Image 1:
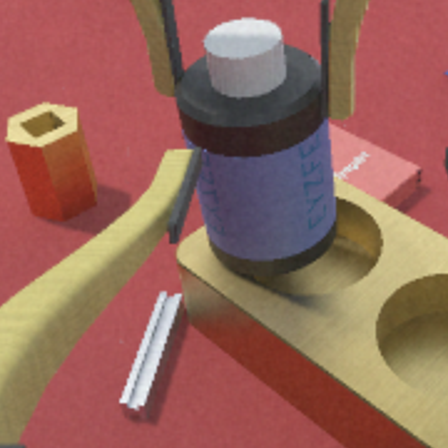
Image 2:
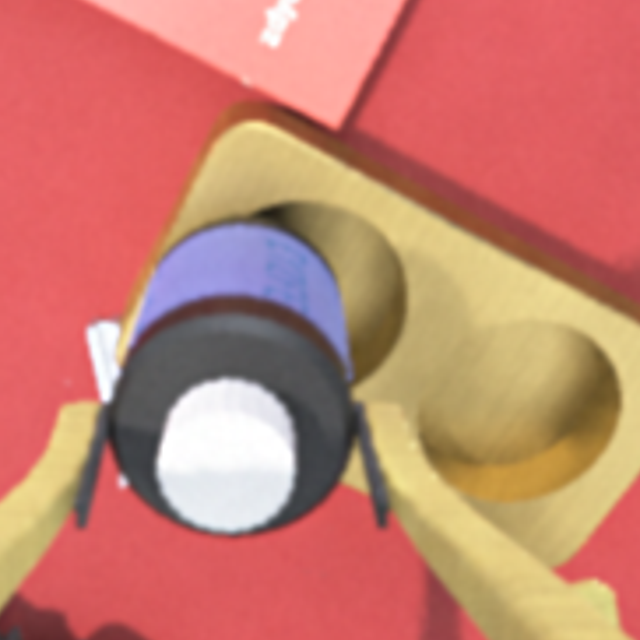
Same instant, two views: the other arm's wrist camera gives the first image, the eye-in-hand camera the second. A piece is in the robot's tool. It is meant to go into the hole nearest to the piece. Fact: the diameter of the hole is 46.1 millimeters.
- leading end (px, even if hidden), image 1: [273, 232]
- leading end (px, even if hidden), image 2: [244, 308]
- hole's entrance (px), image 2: [301, 305]
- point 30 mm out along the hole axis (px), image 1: [307, 168]
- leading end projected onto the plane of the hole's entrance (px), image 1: [273, 235]
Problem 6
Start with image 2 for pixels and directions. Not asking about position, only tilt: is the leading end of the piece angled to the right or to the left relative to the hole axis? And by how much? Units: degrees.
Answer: right, 3°
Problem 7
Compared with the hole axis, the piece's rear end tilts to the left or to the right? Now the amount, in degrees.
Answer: left, 3°
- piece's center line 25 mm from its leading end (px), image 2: [239, 354]
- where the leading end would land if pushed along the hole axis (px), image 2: [244, 307]
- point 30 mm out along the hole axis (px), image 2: [310, 359]
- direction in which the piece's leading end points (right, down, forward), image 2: [0.05, -0.46, 0.88]
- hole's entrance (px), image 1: [310, 241]
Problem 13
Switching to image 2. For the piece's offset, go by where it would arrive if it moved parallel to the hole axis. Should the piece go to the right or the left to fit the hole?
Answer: It should go to the right.
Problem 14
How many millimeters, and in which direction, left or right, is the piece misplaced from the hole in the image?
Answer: 12.2 mm, left
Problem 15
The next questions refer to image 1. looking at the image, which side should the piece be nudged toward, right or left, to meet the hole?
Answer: right
